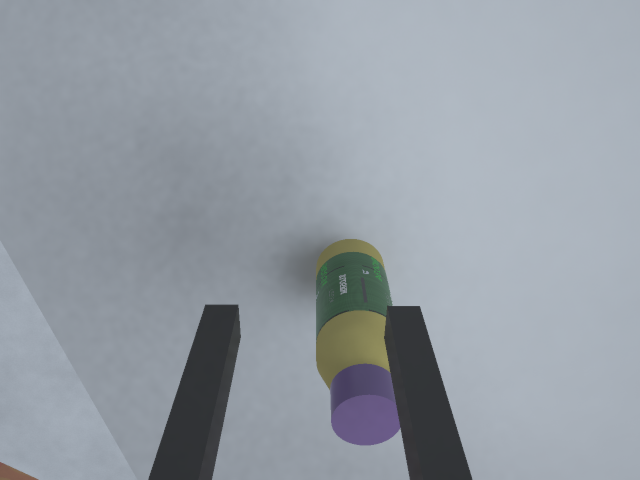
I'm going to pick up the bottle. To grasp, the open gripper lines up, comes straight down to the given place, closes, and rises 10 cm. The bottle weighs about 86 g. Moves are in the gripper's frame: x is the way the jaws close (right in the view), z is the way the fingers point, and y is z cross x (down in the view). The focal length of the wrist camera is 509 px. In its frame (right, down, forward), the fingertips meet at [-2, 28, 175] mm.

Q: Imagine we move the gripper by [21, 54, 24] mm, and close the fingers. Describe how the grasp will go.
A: It's held firmly, and lifts cleanly.
